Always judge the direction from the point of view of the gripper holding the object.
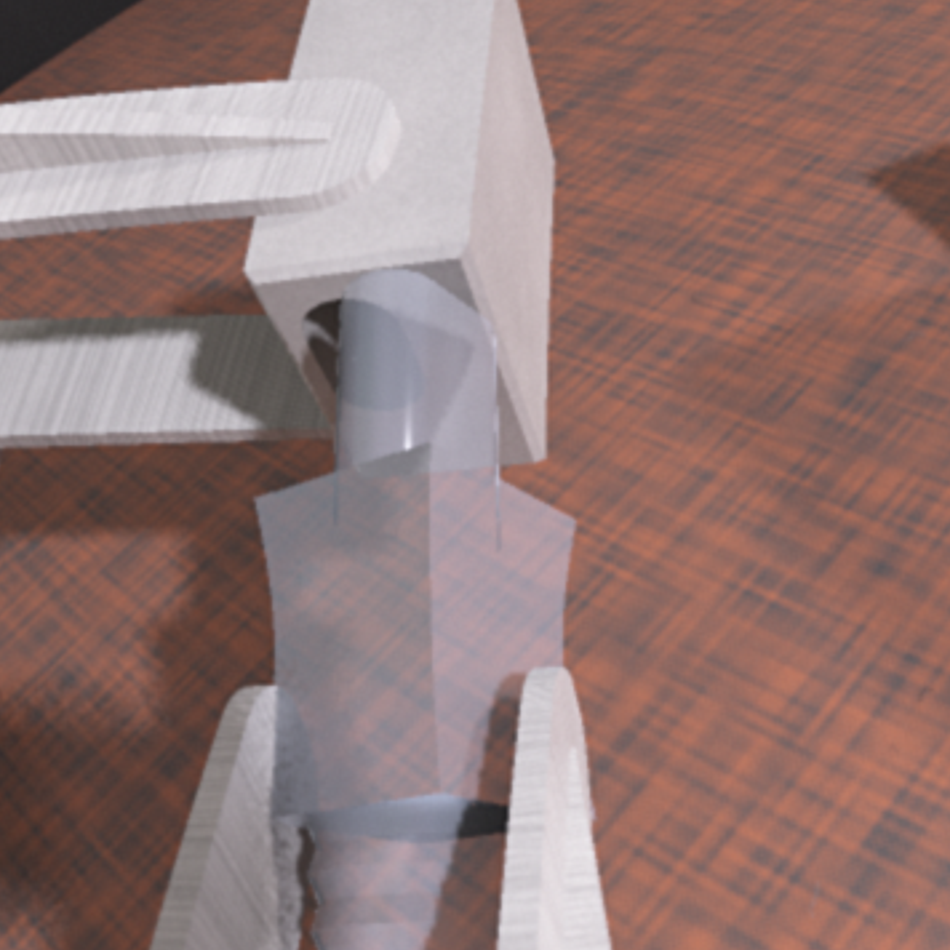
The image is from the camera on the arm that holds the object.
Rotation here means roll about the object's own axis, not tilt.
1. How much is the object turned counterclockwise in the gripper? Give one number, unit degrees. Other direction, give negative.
22

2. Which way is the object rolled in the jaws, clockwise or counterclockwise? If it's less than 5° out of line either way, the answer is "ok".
Counterclockwise
